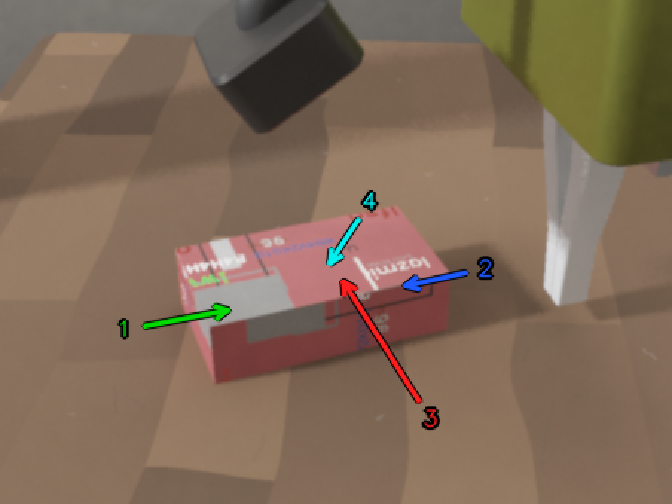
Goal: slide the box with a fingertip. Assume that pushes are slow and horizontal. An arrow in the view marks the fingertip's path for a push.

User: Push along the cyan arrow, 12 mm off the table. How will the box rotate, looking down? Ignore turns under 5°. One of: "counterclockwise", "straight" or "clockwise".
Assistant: clockwise
